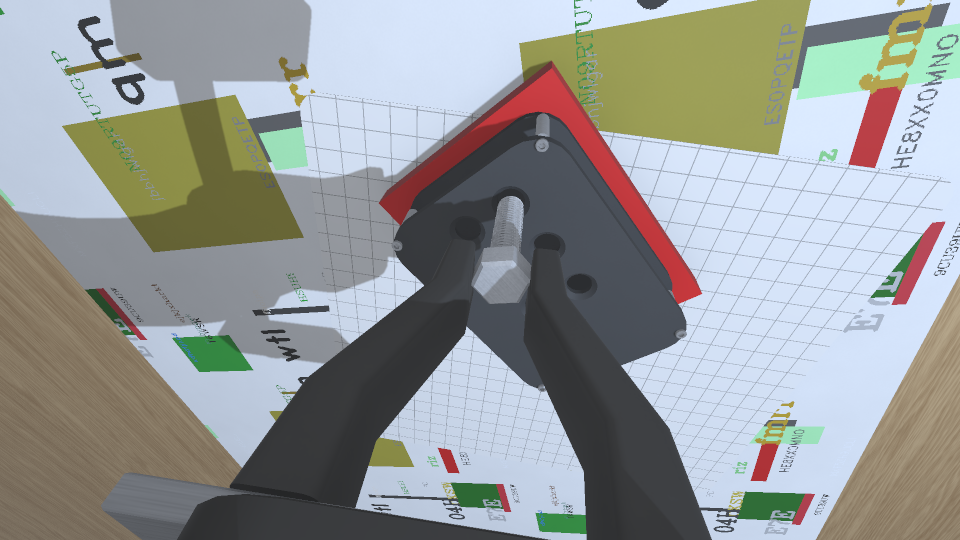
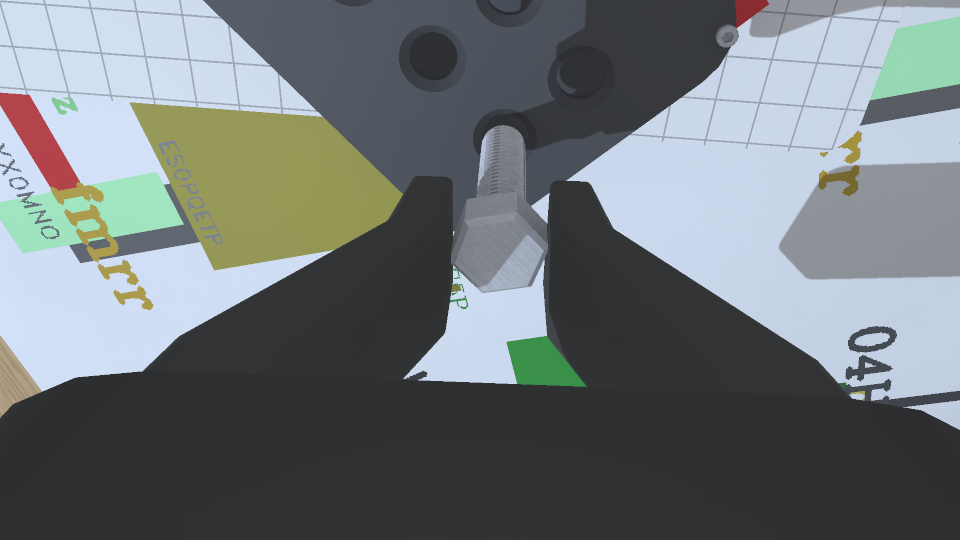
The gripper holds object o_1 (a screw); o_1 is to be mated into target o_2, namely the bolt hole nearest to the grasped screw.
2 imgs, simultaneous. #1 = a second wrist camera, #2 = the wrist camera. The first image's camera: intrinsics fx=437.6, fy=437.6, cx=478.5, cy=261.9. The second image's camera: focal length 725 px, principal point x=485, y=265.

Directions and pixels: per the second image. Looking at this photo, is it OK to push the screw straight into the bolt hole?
Yes. It's lined up and straight, so slide it straight in.
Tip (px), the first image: x=510, y=207
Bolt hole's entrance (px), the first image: x=510, y=203
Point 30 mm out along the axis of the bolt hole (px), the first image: x=504, y=247
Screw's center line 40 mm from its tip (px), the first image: x=502, y=270
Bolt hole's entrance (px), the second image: x=504, y=139
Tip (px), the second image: x=503, y=144
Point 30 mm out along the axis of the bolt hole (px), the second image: x=502, y=201
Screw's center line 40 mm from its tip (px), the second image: x=499, y=236
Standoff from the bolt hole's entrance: 3 mm
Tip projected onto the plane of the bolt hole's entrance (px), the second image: x=503, y=139
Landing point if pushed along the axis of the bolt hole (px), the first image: x=511, y=203
